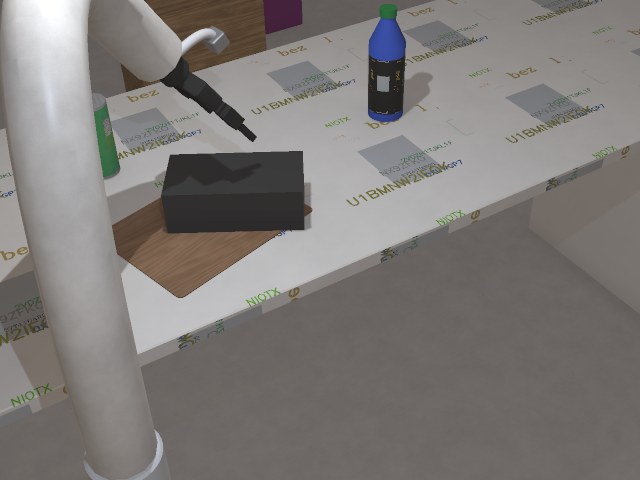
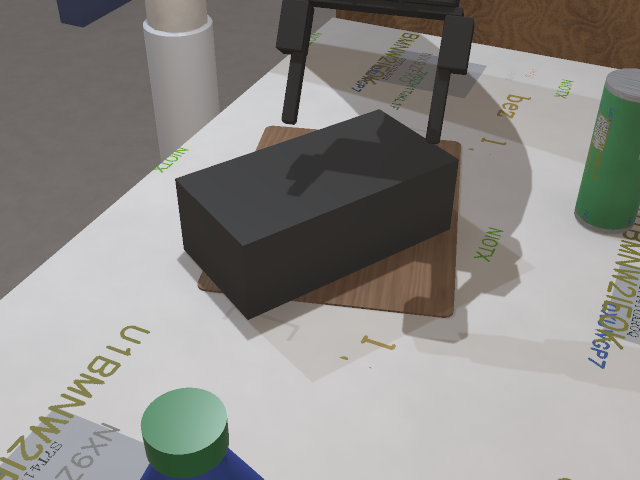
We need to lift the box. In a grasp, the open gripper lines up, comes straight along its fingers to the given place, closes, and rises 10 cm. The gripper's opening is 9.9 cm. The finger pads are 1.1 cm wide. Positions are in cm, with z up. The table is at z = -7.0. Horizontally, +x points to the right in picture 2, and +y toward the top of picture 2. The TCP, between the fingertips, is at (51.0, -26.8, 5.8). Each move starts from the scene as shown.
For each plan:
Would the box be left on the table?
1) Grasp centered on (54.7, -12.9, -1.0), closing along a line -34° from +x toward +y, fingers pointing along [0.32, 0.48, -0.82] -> Yes
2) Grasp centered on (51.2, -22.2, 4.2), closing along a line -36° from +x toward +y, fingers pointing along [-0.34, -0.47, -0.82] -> Yes
